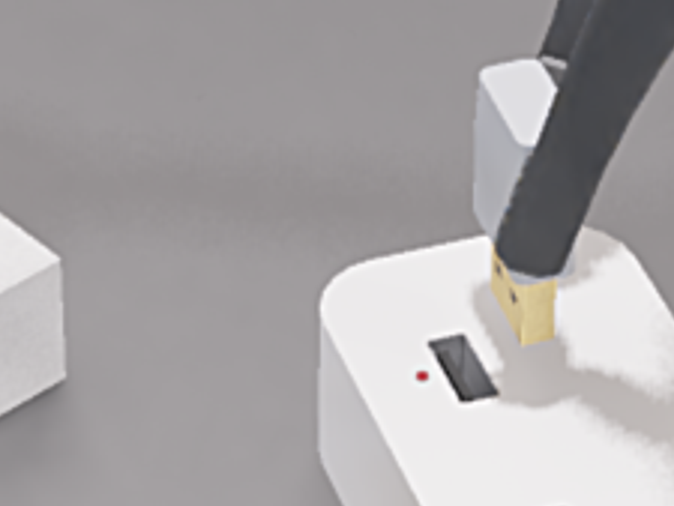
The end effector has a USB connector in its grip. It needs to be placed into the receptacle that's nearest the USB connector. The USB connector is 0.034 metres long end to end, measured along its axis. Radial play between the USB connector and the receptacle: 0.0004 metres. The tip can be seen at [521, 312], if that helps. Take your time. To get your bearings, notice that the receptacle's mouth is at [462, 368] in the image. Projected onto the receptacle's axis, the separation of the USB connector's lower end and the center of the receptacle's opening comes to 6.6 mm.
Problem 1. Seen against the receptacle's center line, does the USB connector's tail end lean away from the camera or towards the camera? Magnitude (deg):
Towards, 2°

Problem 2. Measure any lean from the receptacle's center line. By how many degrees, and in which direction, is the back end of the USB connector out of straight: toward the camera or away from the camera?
2°, toward the camera

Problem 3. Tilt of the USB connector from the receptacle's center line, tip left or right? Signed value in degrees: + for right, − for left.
1

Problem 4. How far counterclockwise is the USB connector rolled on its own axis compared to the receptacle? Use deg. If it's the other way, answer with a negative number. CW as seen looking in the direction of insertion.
-1

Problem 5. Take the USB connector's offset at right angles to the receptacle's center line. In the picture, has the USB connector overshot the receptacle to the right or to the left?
It has overshot to the right.

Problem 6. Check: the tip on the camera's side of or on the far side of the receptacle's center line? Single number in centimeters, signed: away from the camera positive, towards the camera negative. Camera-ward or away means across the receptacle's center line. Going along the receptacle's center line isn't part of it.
0.37

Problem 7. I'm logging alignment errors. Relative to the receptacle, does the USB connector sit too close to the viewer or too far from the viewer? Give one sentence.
It sits too far from the viewer.

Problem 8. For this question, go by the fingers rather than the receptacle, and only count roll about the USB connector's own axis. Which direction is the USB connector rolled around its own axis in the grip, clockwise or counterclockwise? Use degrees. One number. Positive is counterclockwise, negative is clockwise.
25
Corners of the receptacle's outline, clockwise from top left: [425, 341], [464, 333], [500, 395], [461, 404]
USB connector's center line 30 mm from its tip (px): [528, 130]
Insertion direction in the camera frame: [0.04, 0.77, 0.64]
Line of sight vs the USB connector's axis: 47°
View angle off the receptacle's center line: 49°
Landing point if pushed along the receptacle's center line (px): [519, 352]
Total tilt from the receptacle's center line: 2°
